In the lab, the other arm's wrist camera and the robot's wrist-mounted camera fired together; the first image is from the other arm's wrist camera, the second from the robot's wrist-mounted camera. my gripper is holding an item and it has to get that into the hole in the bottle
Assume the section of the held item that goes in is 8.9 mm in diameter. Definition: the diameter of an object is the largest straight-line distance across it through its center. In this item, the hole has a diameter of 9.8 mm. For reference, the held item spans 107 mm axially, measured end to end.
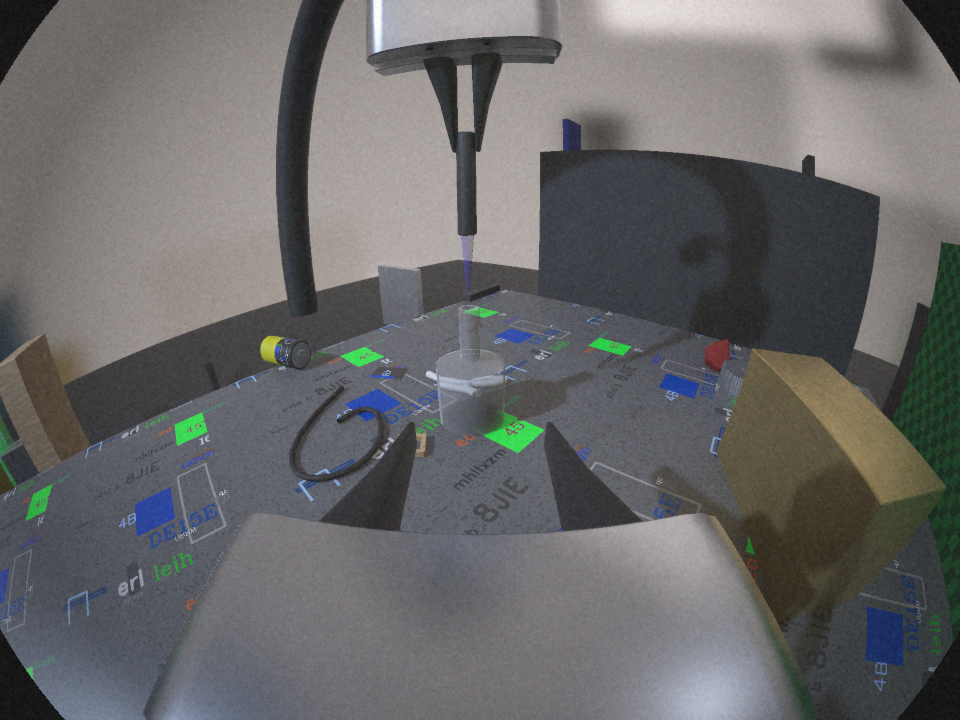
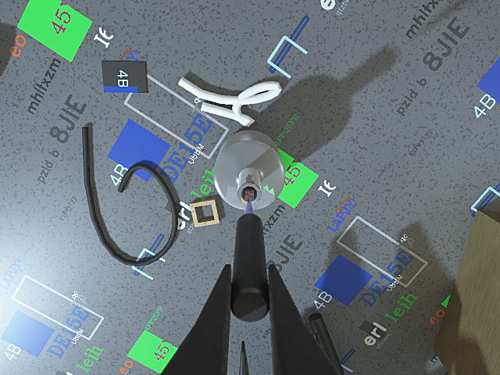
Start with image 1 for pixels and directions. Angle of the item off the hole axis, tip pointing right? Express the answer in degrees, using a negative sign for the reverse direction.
0
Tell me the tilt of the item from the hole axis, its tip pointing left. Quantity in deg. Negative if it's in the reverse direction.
0
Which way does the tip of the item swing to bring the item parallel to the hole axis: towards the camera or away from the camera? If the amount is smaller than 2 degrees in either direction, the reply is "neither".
neither
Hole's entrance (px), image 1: [468, 307]
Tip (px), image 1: [468, 289]
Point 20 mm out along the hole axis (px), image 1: [468, 279]
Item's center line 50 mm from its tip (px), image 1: [467, 216]
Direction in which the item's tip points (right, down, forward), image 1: [0.01, 0.91, 0.42]
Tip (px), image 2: [249, 200]
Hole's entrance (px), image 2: [249, 194]
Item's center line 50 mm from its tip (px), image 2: [249, 235]
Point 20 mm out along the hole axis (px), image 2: [249, 204]
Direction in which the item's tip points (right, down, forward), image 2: [0.00, -0.28, 0.96]
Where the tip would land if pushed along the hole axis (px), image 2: [249, 193]
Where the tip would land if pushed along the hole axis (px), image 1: [468, 307]
